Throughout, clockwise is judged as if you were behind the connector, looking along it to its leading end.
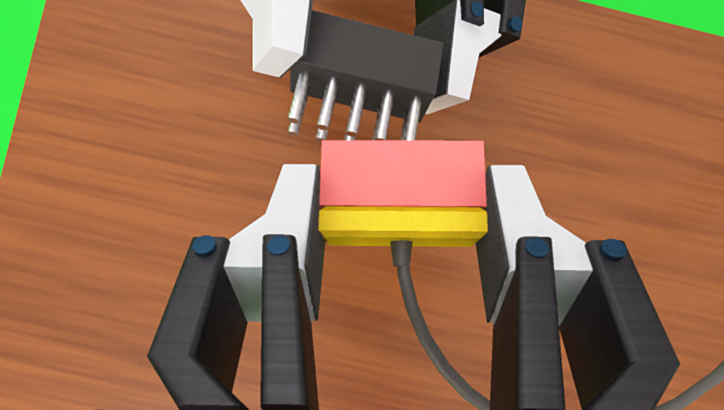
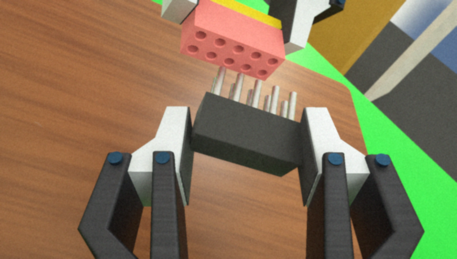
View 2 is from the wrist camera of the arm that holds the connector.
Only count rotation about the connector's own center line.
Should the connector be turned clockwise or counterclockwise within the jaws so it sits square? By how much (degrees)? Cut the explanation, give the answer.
counterclockwise, 17.8°
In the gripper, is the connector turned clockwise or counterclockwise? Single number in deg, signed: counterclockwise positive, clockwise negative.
-17.8
